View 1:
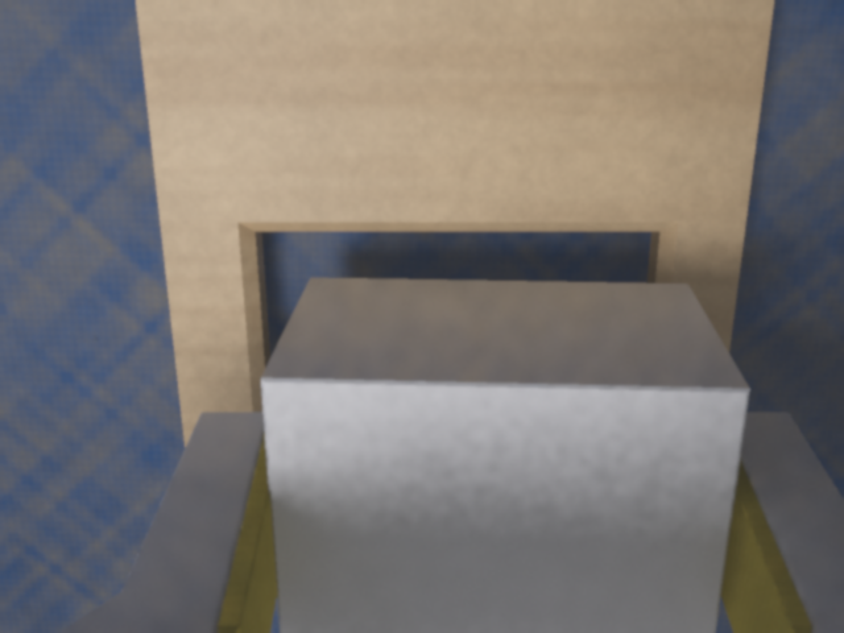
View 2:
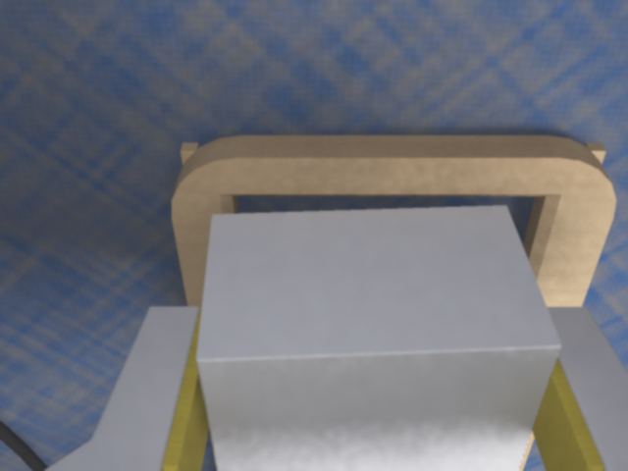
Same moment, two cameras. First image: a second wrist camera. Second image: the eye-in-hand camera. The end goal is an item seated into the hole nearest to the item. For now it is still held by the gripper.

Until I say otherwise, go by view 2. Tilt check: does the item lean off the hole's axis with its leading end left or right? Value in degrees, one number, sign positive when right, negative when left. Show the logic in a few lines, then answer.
Leading end at (356, 280)
30 mm back along its center line: (372, 406)
If it were straight, that would be at (363, 406)
The difference has a component of 8.7 px right
At about 5.94 px/mm, that's 8.7 / 5.94 = 1.5 mm
Its rear end leans asin(1.5 / 30) = 3° that way, so its leading end points left
Final answer: -3
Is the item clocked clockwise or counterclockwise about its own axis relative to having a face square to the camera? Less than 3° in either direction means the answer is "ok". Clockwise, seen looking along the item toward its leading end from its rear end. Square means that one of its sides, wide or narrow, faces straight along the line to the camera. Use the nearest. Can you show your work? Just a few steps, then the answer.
Across its leading end, its midline runs from (221, 284) to (490, 275)
Square to the camera, that would run from (224, 296) to (491, 264)
So it's rolled about 7° clockwise
Final answer: clockwise
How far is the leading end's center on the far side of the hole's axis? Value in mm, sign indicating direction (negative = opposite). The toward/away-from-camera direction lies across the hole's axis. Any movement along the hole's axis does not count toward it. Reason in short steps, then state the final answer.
View 2: leading end at (356, 280), hole at (383, 282)
View 1: leading end at (494, 394), hole at (456, 367)
Let g be the gap along the axis, d the offset away from view 2's camera, and s the offset to the right in view 2
s ≈ -5.3 mm
In view 2 it looks -0.9 mm out along the axis: 0.71 g + 0.7 d + 0.02 s = -0.9
In view 1 it looks 4.4 mm out along the axis: 0.43 g - 0.9 d + 0.03 s = 4.4
Solving: g = 2.6 mm, d = -3.8 mm
Final answer: -3.8
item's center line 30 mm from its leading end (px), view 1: (497, 507)
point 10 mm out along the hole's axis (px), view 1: (458, 397)
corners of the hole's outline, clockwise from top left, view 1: (252, 235), (663, 235), (639, 486), (271, 486)
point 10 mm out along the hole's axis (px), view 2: (386, 318)
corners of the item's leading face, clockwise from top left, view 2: (212, 213), (506, 204), (476, 335), (229, 344)
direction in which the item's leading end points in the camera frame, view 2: [-0.05, -0.65, 0.76]
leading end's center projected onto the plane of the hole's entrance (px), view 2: (356, 270)
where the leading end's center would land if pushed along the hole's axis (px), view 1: (493, 387)
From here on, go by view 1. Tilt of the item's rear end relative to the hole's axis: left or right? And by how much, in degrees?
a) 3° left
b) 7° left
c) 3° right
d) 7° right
a
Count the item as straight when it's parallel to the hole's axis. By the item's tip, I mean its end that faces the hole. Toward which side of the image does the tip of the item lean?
Right
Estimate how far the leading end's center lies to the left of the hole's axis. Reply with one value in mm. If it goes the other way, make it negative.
-5.3
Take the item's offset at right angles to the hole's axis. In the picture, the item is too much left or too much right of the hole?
Too much right
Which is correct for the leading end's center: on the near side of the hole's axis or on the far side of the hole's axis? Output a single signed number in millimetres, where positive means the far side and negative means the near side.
3.8
